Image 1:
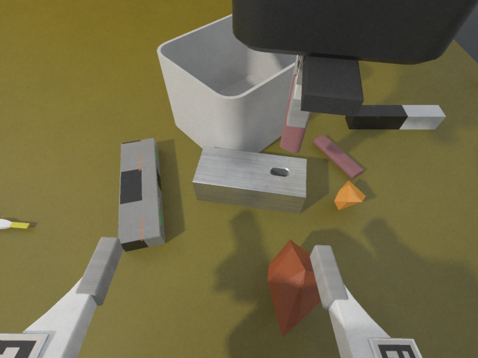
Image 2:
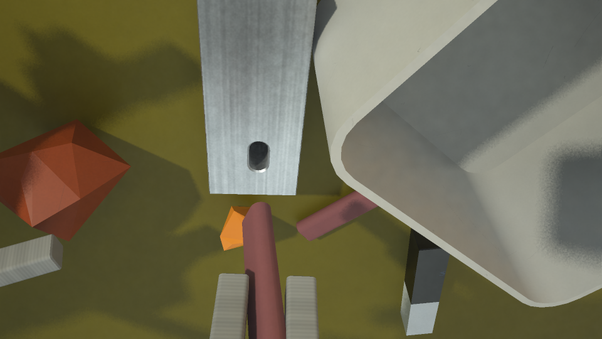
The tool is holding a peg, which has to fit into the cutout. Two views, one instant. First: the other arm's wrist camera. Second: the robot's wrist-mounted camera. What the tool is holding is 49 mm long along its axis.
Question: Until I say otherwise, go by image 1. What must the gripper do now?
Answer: Tilt the peg's rear end 5° to the near side, pivoting on its tip. Roll it 22° counterclockwise, as seen from its rear end. Shift the peg 3 mm left. Then slide it straight in.
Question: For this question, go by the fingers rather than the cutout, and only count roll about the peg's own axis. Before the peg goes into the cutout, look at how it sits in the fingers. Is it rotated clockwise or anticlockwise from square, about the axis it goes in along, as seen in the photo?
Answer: It's rotated clockwise from square.
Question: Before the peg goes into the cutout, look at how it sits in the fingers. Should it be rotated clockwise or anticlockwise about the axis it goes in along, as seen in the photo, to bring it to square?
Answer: It should be rotated anticlockwise.
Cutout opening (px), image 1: [279, 171]
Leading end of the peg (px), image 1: [289, 148]
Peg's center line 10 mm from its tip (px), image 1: [292, 136]
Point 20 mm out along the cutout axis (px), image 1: [283, 153]
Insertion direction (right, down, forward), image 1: [-0.01, 0.58, 0.82]
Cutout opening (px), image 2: [258, 157]
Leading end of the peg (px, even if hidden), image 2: [256, 214]
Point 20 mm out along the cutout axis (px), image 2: [257, 194]
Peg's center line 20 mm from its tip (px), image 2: [260, 264]
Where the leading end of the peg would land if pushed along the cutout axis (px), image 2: [257, 163]
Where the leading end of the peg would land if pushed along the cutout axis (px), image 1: [283, 172]
